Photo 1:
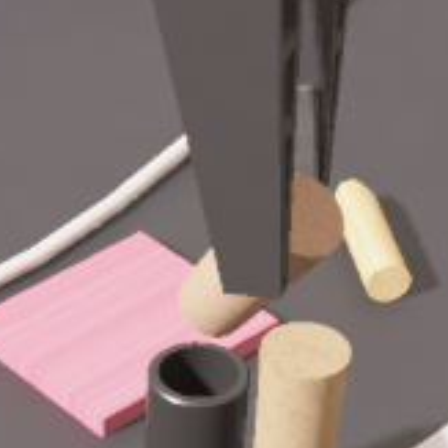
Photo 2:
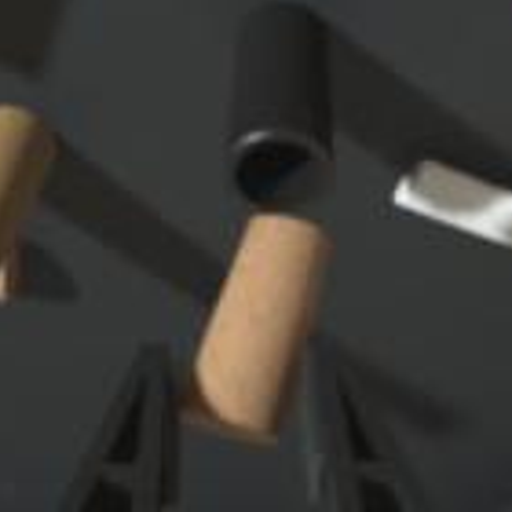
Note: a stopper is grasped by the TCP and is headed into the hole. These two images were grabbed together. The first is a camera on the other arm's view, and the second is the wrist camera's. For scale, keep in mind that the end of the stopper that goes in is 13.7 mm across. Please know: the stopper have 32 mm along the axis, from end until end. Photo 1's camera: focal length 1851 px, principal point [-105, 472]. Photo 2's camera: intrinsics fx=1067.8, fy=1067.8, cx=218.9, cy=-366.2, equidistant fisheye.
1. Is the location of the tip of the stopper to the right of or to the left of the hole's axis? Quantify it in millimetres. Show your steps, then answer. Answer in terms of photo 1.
Tip at [211, 304], hole at [198, 371]
Gap along the axis ≈ 13.4 mm
Pushed straight in, it lands at [206, 366]
Its miss has a component of 8.0 px right
Scale that way ≈ 5.81 px/mm
Offset = 8.0 / 5.81 = 1.4 mm
Final answer: right, 1.4 mm
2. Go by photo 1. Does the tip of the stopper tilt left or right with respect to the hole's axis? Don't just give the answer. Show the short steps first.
Tip at [211, 304]
30 mm back along its center line: [296, 220]
If it were straight, that would be at [221, 154]
The difference has a component of 78.6 px right
At about 6.48 px/mm, that's 78.6 / 6.48 = 12.1 mm
Its back end leans asin(12.1 / 30) = 24° that way, so its tip points left
Final answer: left
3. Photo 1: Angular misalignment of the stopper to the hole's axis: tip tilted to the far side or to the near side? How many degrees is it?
far side, 23°
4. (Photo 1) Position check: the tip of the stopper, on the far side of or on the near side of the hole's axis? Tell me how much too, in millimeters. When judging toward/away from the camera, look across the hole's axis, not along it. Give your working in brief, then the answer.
Photo 1: tip at [211, 304], hole at [198, 371]
Photo 2: tip at [290, 232], hole at [278, 176]
Let g be the gap along the axis, d the offset away from photo 1's camera, and s the offset to the right in photo 1
s ≈ 1.4 mm
In photo 1 it looks 11.4 mm out along the axis: 0.77 g + 0.63 d = 11.4
In photo 2 it looks 2.0 mm across the axis (right is positive): 0.97 d + 0.26 s = 2.0
Solving: g = 13.4 mm, d = 1.7 mm
Final answer: far side, 1.7 mm
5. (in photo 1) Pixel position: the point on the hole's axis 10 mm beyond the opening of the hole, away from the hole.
[201, 326]
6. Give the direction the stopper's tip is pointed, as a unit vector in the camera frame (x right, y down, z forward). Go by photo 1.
[-0.29, 0.36, 0.89]
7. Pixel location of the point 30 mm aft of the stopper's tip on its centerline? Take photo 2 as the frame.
[231, 416]
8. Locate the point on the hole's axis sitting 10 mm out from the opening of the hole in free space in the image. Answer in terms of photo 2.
[277, 214]
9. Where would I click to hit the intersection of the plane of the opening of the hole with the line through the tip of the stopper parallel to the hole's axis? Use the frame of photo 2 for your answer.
[291, 180]
